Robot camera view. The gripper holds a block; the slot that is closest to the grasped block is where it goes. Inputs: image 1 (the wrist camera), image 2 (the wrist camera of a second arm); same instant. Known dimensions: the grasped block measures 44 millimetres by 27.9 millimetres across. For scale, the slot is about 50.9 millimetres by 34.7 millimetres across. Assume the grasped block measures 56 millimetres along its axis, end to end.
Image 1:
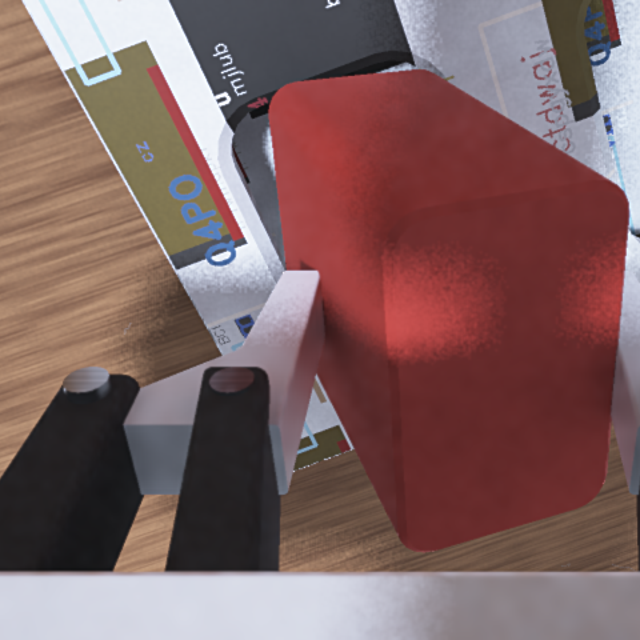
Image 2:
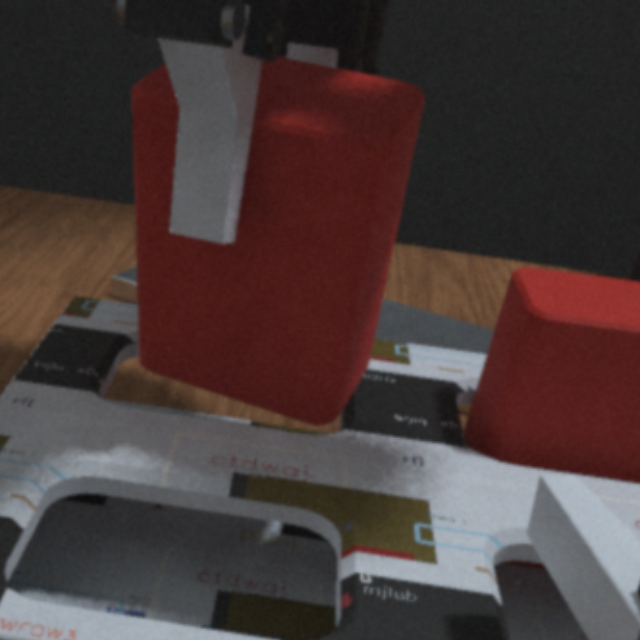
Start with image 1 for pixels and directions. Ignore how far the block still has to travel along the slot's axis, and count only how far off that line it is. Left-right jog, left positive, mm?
-0.9 mm
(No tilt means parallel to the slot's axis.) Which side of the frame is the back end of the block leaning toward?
Right
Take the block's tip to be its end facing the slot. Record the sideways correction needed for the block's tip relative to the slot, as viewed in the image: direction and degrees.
Right, 12°
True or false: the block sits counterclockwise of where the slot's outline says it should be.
False.
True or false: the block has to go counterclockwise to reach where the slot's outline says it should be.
True.
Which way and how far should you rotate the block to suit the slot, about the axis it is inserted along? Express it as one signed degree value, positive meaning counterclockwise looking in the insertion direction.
+17°
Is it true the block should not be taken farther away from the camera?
No
